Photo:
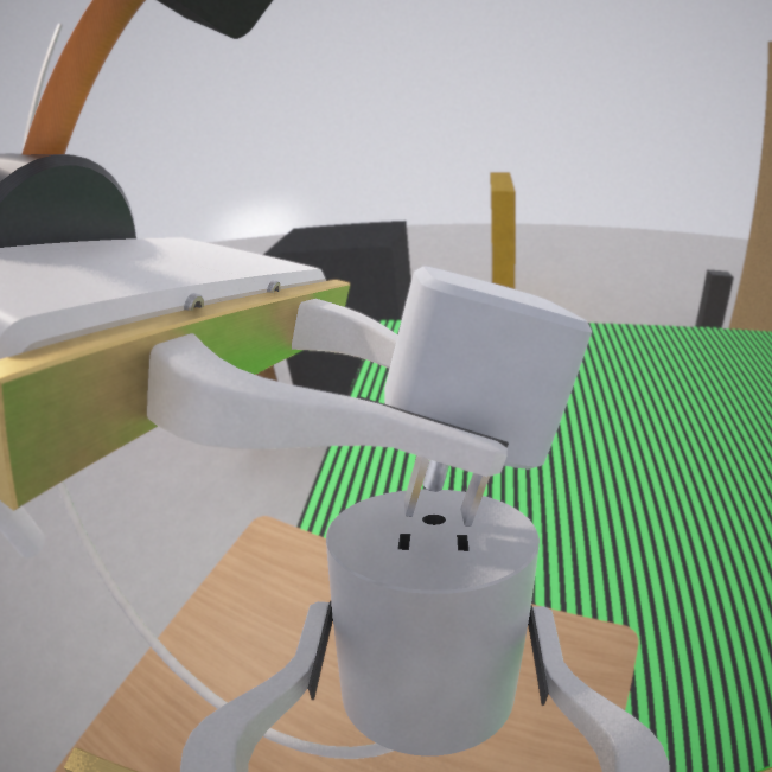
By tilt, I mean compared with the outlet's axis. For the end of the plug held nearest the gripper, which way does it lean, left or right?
right

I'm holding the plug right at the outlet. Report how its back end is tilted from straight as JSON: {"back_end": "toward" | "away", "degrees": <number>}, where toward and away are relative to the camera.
{"back_end": "toward", "degrees": 6.5}

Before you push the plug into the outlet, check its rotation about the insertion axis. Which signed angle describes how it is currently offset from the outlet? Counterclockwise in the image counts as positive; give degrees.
+7.0°

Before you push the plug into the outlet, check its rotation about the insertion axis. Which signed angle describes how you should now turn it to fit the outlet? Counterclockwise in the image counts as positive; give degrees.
-7.0°

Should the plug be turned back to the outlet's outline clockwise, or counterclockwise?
clockwise
